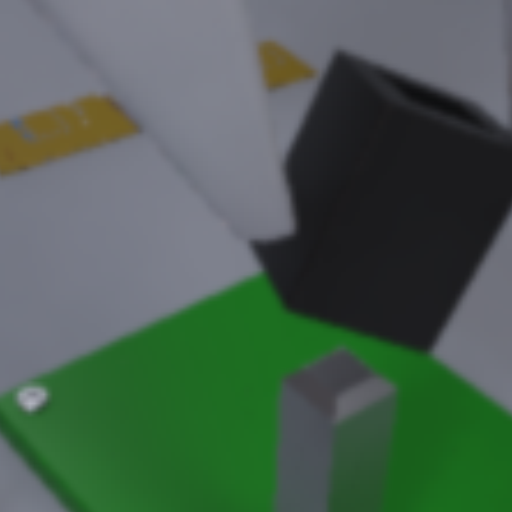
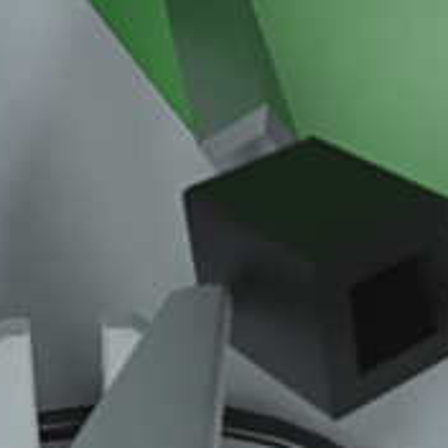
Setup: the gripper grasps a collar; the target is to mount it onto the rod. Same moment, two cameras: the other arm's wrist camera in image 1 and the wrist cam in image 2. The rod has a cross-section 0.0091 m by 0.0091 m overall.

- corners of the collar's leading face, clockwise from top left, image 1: (244, 239), (379, 283), (432, 357), (283, 312)
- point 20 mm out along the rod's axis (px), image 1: (354, 219)

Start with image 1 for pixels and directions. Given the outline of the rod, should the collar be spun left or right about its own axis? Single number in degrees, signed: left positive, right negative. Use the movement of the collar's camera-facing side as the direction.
-28

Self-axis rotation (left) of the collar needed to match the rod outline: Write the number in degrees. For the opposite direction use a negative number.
-28

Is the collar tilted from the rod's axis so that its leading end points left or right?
left

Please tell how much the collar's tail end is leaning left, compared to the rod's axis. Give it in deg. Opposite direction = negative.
-21
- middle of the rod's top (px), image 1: (340, 371)

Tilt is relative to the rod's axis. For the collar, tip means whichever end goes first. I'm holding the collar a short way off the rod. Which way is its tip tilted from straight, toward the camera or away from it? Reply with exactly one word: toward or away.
toward
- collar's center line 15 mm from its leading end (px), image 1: (403, 164)
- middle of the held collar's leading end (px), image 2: (259, 232)
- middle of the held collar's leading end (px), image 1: (334, 296)
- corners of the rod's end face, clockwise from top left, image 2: (221, 157), (264, 132), (288, 165), (246, 189)
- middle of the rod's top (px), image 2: (255, 161)

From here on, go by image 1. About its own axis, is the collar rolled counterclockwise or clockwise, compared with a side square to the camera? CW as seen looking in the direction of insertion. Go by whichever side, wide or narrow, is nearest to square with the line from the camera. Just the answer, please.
counterclockwise
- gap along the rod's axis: 11.3 mm
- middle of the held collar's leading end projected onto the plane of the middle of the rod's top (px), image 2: (241, 169)

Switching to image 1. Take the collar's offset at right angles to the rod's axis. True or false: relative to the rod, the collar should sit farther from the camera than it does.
True

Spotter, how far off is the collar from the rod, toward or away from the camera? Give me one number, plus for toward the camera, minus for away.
+1.2 mm
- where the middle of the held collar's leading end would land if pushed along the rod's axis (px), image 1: (328, 378)
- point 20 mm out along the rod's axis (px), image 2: (290, 278)

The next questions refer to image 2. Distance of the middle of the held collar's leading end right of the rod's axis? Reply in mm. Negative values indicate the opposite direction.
-1.7

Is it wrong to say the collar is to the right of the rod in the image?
Yes
